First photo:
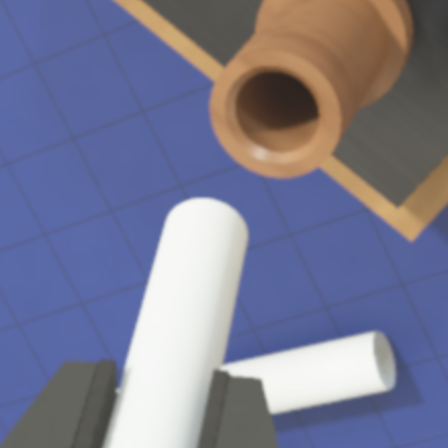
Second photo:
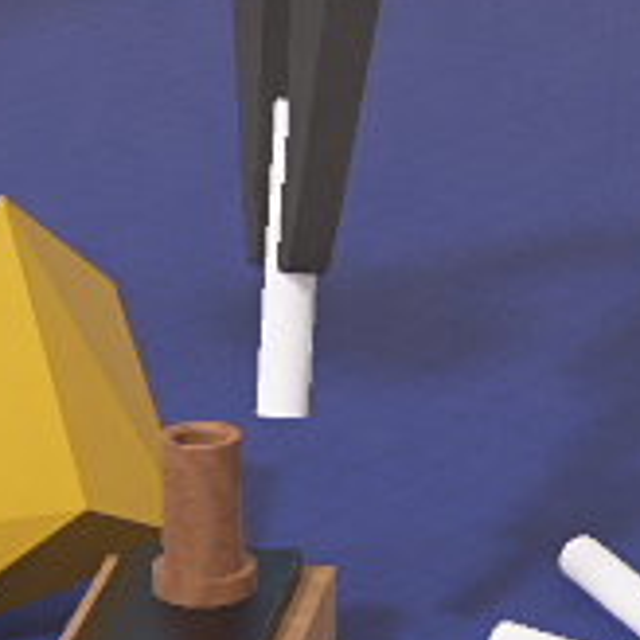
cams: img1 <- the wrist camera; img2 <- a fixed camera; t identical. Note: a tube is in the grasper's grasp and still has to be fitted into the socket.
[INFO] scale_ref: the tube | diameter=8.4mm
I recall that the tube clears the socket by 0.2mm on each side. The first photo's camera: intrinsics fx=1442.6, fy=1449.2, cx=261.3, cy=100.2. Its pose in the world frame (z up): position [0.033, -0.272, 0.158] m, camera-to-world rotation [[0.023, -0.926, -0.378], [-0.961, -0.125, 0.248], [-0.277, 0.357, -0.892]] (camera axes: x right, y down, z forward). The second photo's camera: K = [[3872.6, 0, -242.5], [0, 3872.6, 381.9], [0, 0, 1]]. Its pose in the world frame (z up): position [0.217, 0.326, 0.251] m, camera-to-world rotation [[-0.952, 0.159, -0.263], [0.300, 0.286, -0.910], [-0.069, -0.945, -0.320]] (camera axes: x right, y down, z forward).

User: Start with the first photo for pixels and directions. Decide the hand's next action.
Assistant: Tilt the tube's back end 9 degrees left and 10 degrees up in the image, pivoting on its tip. Shift the tube 6.2 mm right and 12.3 mm up in the image. Then guide it straight in.
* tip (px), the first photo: (206, 232)
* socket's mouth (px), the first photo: (274, 115)
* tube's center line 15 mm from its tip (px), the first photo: (183, 331)
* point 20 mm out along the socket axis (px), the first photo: (212, 199)
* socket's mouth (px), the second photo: (199, 434)
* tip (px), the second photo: (281, 414)
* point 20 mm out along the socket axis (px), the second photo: (195, 321)
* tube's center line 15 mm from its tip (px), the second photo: (287, 324)
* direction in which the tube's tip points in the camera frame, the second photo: [-0.05, 0.99, 0.11]
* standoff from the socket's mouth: 3.3 mm
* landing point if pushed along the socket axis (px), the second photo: (282, 433)
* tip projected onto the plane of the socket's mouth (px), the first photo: (216, 218)
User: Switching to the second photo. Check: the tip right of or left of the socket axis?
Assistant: right
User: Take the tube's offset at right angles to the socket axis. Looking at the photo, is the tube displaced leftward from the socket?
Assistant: No
